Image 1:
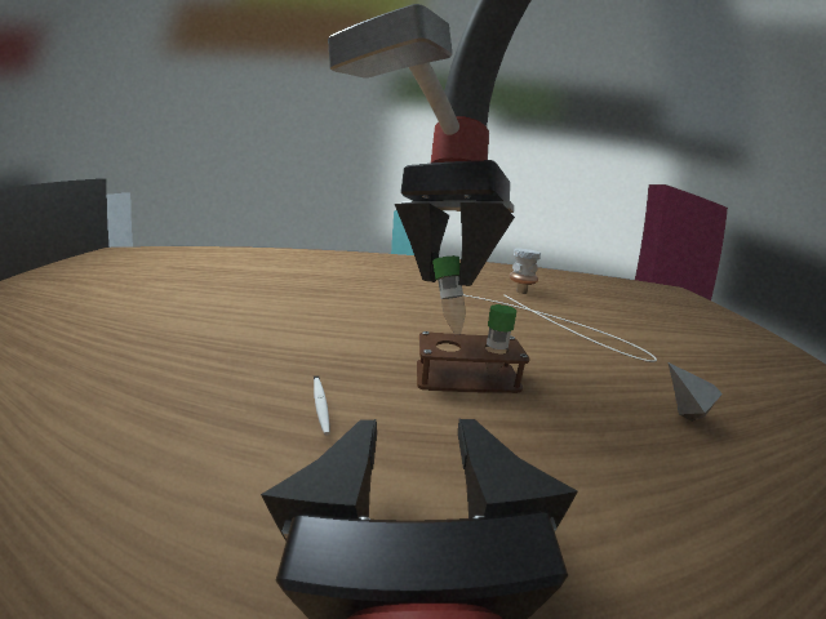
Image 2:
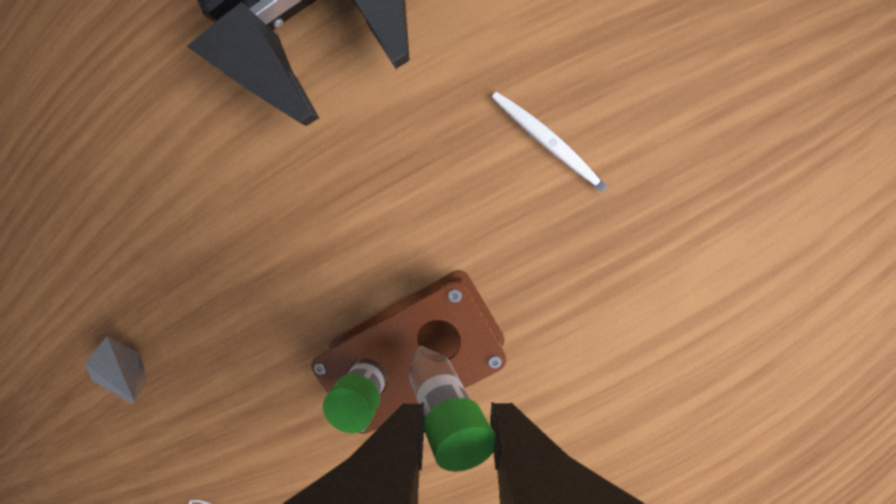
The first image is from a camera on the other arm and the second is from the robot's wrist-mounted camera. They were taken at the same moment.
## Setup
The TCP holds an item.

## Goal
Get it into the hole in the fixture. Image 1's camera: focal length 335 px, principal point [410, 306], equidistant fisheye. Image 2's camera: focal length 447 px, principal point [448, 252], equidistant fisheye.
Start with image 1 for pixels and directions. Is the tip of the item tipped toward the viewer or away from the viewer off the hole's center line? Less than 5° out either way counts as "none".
toward
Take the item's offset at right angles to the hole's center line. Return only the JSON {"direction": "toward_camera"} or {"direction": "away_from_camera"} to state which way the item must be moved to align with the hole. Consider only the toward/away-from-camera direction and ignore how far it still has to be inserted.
{"direction": "away_from_camera"}
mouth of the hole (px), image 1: [448, 345]
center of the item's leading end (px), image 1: [457, 335]
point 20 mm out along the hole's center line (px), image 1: [451, 322]
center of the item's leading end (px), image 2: [420, 350]
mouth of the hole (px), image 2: [438, 341]
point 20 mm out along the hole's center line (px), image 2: [433, 358]
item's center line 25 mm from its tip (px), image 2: [436, 386]
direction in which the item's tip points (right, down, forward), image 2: [-0.29, -0.37, 0.88]
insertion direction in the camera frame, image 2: [0.09, -0.15, 0.98]
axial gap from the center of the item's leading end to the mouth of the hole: 11 mm
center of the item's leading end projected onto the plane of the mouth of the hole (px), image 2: [424, 341]
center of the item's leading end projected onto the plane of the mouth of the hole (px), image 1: [456, 347]
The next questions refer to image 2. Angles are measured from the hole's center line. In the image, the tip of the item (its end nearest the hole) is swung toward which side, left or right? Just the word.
left
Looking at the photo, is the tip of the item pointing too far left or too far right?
It's pointing too far left.
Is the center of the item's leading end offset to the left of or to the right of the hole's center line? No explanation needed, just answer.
left
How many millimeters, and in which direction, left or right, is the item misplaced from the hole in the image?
6 mm, left
